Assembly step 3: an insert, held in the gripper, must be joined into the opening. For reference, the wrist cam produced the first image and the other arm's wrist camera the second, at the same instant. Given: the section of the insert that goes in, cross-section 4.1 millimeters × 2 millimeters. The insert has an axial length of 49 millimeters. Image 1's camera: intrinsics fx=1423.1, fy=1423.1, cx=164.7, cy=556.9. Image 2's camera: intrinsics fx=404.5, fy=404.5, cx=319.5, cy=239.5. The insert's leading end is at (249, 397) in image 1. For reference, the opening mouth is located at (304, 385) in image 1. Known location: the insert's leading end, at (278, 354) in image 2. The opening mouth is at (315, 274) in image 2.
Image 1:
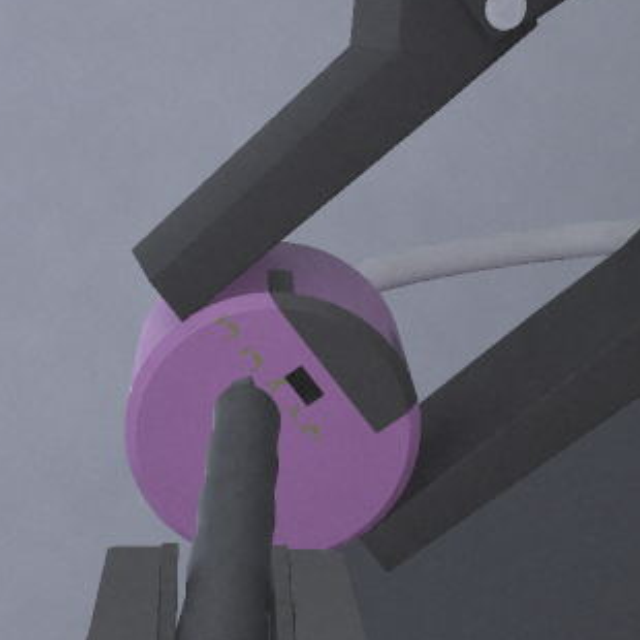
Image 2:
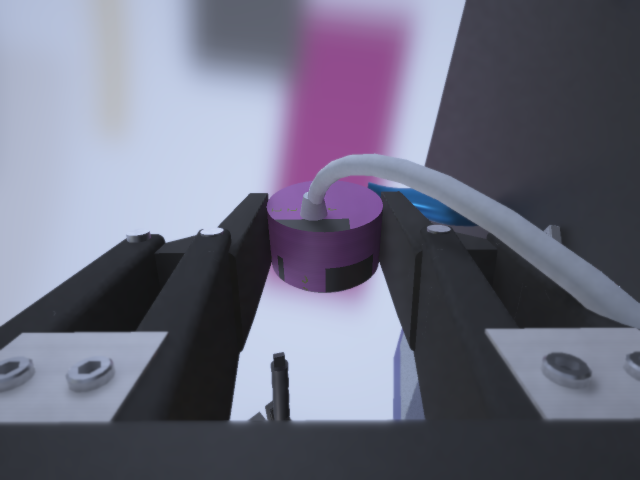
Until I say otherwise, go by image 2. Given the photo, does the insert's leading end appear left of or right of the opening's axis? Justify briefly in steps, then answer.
Tip at (278, 354), opening at (315, 274)
Gap along the axis ≈ 34.0 mm
Pushed straight in, it lands at (271, 279)
Its miss has a component of 44.2 px left
Scale that way ≈ 3.13 px/mm
Offset = 44.2 / 3.13 = 14.1 mm
Answer: Left

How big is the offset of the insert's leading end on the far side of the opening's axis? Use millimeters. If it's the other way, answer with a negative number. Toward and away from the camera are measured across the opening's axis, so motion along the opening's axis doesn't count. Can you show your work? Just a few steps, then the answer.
Image 2: tip at (278, 354), opening at (315, 274)
Image 1: tip at (249, 397), opening at (304, 385)
Let g be the gap along the axis, d the offset away from image 2's camera, and s the offset to the right in image 2
s ≈ -14.1 mm
In image 2 it looks 28.4 mm out along the axis: 0.8 g - 0.59 d - 0.04 s = 28.4
In image 1 it looks -5.2 mm across the axis (right is positive): -0.91 d + 0.42 s = -5.2
Solving: g = 34.2 mm, d = -0.8 mm
Answer: -0.8

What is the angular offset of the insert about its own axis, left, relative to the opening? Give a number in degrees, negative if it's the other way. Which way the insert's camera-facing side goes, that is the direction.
-16

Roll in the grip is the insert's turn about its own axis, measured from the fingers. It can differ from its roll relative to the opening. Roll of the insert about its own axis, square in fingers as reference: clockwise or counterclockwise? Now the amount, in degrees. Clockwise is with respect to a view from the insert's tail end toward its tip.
Counterclockwise, 23°

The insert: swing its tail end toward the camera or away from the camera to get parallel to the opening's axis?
Toward

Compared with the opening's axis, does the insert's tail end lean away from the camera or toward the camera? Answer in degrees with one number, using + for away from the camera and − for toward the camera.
2

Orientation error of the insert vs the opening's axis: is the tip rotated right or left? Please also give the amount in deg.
Right, 2°

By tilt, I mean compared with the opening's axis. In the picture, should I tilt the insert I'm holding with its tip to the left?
Yes
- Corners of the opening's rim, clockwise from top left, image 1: (283, 377), (301, 364), (324, 394), (307, 406)
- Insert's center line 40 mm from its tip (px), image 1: (225, 614)
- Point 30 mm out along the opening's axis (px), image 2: (317, 342)
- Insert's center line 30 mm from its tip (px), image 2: (281, 405)
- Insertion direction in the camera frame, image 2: [-0.02, -0.85, -0.52]
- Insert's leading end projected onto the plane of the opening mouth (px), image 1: (247, 283)

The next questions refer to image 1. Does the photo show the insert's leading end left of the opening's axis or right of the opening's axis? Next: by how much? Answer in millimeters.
Left, 5.8 mm
